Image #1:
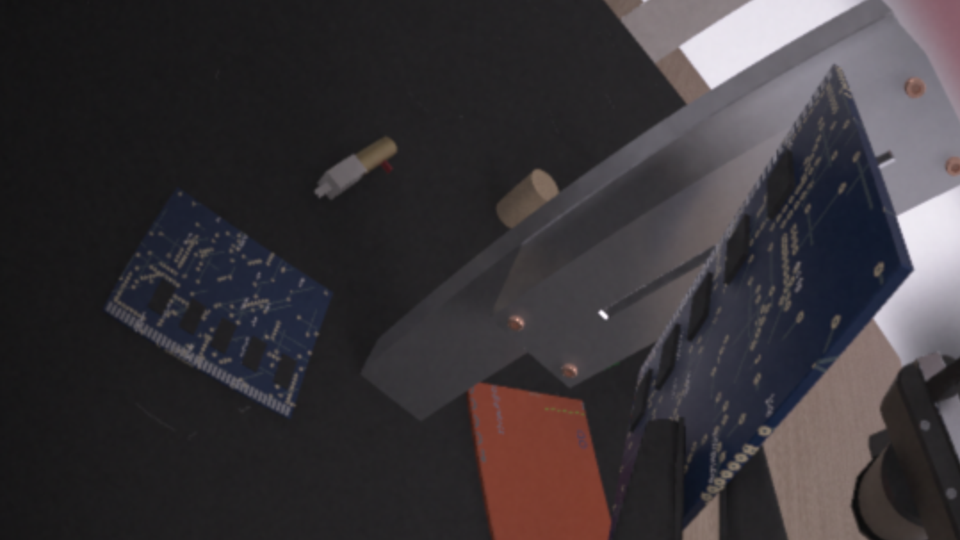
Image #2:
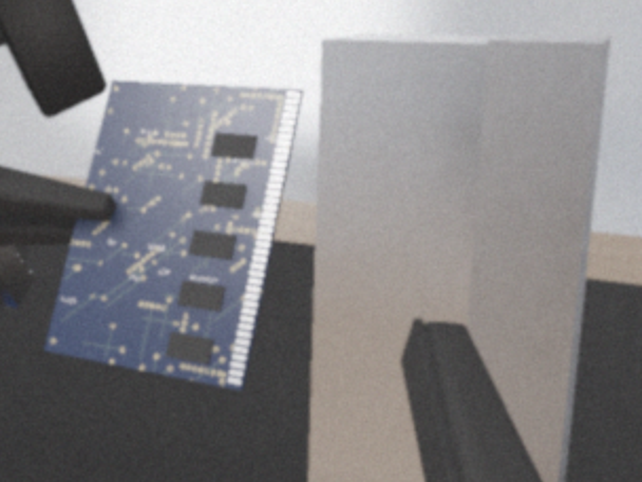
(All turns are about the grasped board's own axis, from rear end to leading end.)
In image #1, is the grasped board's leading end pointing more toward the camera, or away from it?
away
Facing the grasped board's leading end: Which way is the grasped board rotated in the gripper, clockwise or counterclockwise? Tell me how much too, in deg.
counterclockwise, 25 degrees
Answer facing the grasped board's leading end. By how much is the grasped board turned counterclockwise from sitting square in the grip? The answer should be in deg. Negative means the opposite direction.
25
